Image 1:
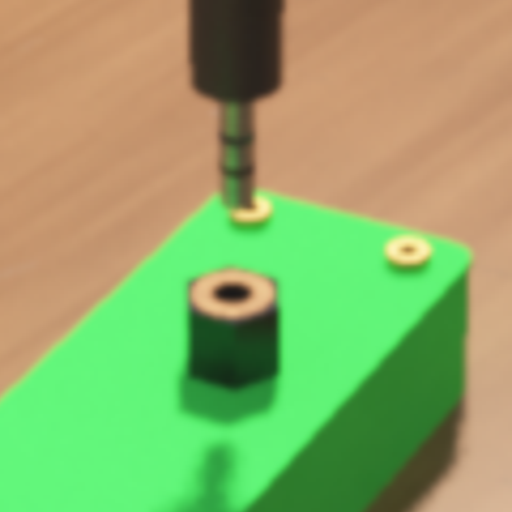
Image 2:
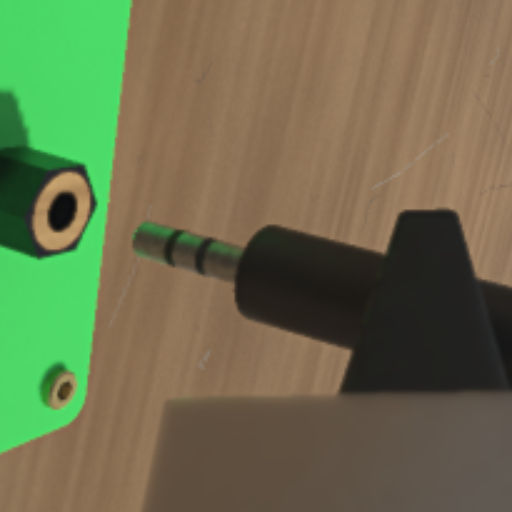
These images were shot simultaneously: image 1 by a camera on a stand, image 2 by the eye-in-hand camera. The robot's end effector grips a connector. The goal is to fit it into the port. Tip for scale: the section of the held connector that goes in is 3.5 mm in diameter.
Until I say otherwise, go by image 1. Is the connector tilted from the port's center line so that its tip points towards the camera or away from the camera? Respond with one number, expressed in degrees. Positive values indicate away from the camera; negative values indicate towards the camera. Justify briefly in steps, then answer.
Tip at [237, 205]
20 mm back along its center line: [236, 22]
If it were straight, that would be at [235, 17]
The difference has a component of 4.9 px towards the camera
At about 5.13 px/mm, that's 4.9 / 5.13 = 1.0 mm
Its back end leans asin(1.0 / 20) = 3° that way, so its tip points away from the camera
Answer: 3
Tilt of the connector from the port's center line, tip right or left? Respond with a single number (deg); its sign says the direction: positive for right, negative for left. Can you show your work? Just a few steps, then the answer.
Tip at [237, 205]
20 mm back along its center line: [236, 22]
If it were straight, that would be at [235, 17]
The difference has a component of 0.5 px right
At about 10.96 px/mm, that's 0.5 / 10.96 = 0.0 mm
Its back end leans asin(0.0 / 20) = 0° that way
Answer: 0
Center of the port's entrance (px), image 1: [232, 293]
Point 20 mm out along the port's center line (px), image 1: [230, 112]
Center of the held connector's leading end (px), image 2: [140, 237]
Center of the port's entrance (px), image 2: [62, 211]
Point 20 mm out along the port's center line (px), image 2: [231, 265]
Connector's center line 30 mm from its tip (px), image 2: [420, 316]
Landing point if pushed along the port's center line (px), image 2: [57, 210]
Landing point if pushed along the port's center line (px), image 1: [238, 296]
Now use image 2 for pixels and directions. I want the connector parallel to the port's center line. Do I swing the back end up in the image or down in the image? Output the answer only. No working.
Down
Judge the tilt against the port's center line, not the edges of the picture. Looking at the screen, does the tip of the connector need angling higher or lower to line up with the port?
Higher
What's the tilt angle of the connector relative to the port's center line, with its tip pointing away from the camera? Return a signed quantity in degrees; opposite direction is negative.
2
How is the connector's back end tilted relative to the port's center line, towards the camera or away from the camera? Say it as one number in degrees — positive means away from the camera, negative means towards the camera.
-2
